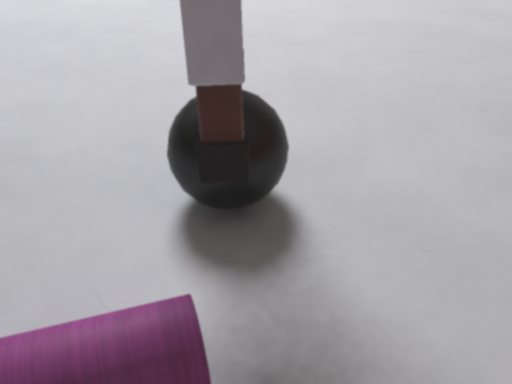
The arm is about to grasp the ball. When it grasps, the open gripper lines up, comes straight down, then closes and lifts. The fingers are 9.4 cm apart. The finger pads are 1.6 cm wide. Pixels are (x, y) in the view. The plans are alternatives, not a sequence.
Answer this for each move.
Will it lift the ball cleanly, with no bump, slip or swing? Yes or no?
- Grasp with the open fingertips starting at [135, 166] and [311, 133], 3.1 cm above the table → Yes
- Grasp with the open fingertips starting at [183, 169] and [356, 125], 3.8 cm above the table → No
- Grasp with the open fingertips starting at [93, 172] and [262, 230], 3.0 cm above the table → No
